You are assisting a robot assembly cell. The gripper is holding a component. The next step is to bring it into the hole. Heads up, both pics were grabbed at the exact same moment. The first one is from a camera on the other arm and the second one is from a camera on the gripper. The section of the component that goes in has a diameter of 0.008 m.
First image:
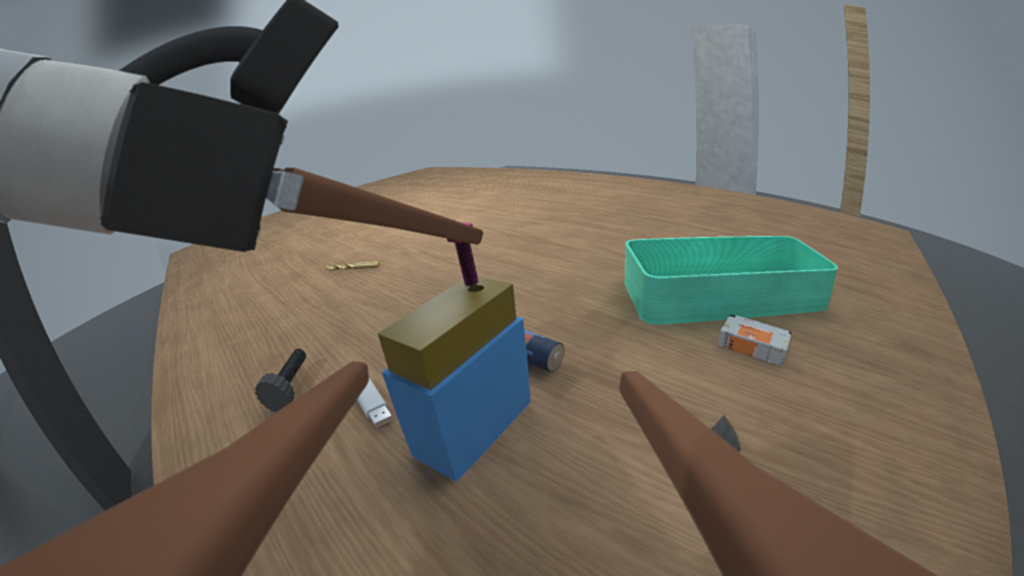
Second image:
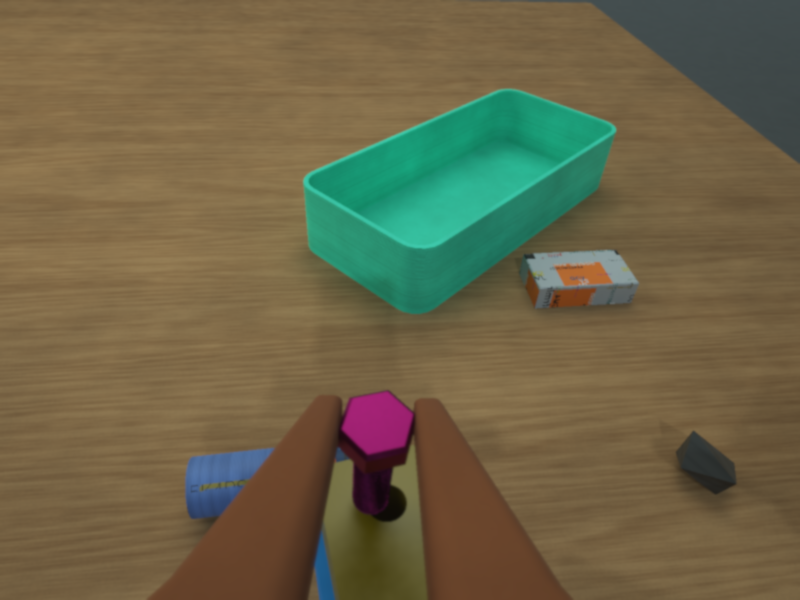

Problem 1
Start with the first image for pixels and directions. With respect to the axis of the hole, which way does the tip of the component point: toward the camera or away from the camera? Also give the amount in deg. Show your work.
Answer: Tip at [471, 283]
20 mm back along its center line: [463, 248]
If it were straight, that would be at [466, 246]
The difference has a component of 1.2 px toward the camera
At about 0.64 px/mm, that's 1.2 / 0.64 = 1.9 mm
Its top leans asin(1.9 / 20) = 5° that way, so its tip points away from the camera
Answer: away, 5°
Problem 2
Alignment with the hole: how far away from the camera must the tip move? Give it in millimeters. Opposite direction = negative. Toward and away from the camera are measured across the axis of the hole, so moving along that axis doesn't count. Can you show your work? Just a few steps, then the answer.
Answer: The first image: tip at [471, 283], hole at [475, 288]
The second image: tip at [370, 497], hole at [386, 502]
Let g be the gap along the axis, d the offset away from the first image's camera, and s the offset to the right in the first image
s ≈ -1.8 mm
In the first image it looks 3.1 mm out along the axis: 0.91 g + 0.42 d = 3.1
In the second image it looks -3.5 mm across the axis (right is positive): -0.87 d + 0.5 s = -3.5
Solving: g = 2.0 mm, d = 3.0 mm
Answer: -3.0
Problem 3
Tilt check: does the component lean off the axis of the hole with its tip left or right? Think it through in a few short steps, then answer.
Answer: Tip at [471, 283]
20 mm back along its center line: [463, 248]
If it were straight, that would be at [466, 246]
The difference has a component of 2.9 px left
At about 2.01 px/mm, that's 2.9 / 2.01 = 1.4 mm
Its top leans asin(1.4 / 20) = 4° that way, so its tip points right
Answer: right
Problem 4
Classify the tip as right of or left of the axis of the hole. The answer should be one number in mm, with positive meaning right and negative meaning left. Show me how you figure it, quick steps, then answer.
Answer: Tip at [471, 283], hole at [475, 288]
Gap along the axis ≈ 2.0 mm
Pushed straight in, it lands at [472, 286]
Its miss has a component of 3.4 px left
Scale that way ≈ 1.93 px/mm
Offset = 3.4 / 1.93 = 1.8 mm
Answer: -1.8
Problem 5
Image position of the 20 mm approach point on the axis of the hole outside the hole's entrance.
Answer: [470, 252]
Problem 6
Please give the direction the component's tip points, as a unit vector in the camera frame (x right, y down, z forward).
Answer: [0.15, 0.83, 0.54]
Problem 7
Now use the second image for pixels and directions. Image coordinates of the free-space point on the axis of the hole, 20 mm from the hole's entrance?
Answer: [389, 450]
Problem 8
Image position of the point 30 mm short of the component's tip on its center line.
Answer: [377, 426]
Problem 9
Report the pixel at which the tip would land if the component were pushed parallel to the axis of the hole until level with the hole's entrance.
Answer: [370, 501]
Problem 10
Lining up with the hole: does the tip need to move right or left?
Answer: right
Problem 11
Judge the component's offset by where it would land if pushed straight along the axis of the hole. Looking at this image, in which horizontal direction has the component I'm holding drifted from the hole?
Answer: To the left.
